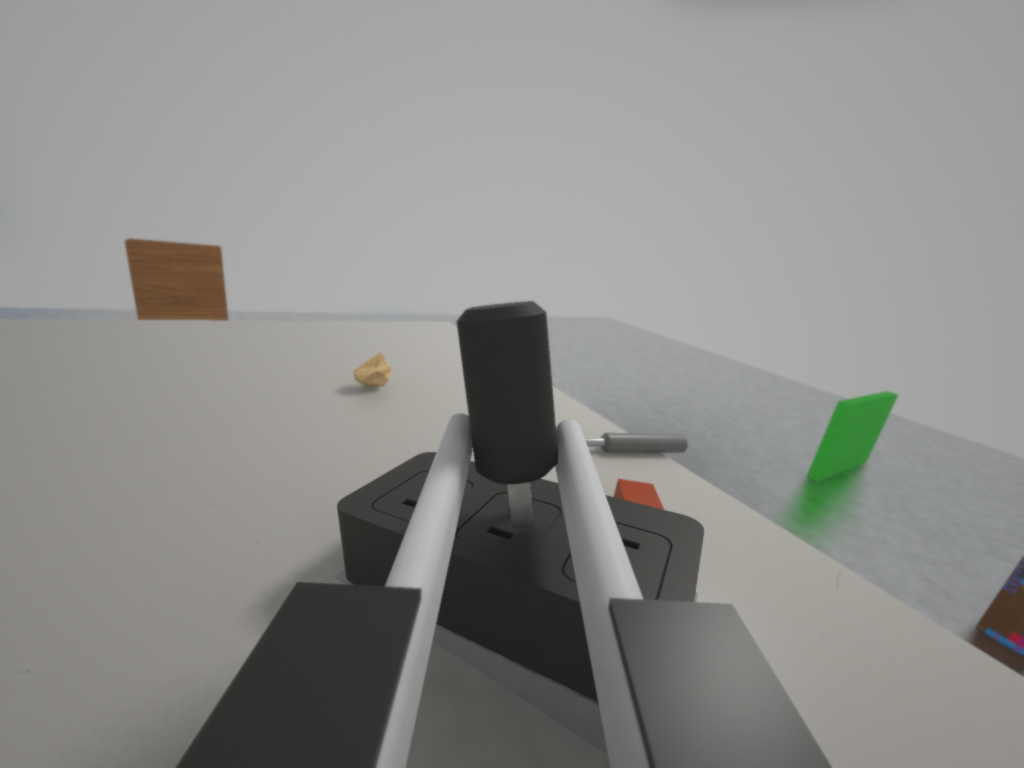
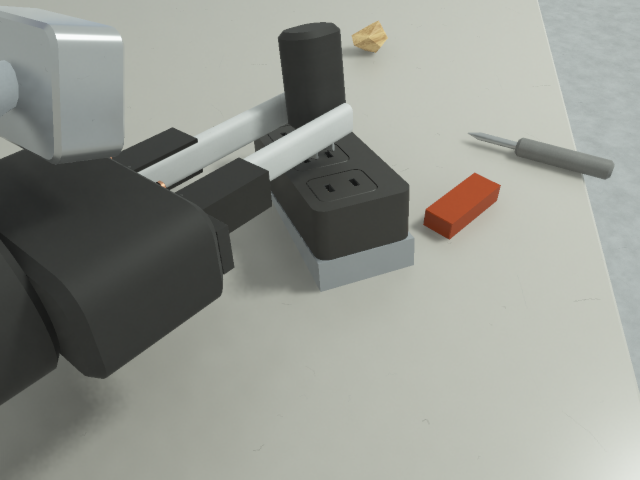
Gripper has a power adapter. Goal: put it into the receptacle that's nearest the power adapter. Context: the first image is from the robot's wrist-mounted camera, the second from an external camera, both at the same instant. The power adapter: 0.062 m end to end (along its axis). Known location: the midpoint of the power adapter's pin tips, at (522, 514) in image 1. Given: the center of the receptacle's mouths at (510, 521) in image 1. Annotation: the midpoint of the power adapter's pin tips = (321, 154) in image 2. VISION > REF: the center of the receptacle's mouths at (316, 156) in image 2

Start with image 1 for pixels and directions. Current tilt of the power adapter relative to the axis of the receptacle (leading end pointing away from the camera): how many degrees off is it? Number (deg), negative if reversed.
-3

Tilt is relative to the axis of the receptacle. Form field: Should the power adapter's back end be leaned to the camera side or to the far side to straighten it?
The back end should be leaned 3° to the camera side.

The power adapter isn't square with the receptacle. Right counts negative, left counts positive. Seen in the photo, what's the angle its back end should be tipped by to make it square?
-6°

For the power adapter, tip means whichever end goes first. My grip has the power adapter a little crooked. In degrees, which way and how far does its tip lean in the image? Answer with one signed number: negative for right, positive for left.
-6°

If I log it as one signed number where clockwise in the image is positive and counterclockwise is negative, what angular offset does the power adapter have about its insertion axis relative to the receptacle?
-28°

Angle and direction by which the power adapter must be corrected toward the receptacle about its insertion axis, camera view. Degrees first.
28° clockwise

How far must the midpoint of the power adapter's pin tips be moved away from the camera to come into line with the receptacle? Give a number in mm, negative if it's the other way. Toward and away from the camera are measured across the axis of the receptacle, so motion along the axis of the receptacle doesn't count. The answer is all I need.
0.5

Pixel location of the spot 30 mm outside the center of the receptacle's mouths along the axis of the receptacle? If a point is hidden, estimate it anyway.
(510, 429)

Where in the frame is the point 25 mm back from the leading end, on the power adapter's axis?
(514, 436)

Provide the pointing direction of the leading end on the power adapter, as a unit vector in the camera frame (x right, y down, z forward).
[0.10, 0.97, 0.22]

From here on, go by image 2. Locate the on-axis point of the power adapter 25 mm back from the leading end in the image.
(316, 106)

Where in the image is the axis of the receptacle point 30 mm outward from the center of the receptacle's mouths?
(313, 101)

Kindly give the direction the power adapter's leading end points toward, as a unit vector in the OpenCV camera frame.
[0.09, 0.88, 0.47]

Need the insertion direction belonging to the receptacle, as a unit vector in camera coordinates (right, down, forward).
[0.05, 0.82, 0.57]

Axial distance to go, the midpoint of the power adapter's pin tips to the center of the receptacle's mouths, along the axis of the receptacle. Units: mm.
2.7 mm

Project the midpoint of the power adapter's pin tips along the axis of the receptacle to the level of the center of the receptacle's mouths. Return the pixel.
(321, 159)

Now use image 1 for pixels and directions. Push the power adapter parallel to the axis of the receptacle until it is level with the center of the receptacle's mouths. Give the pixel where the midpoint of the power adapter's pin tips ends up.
(522, 522)
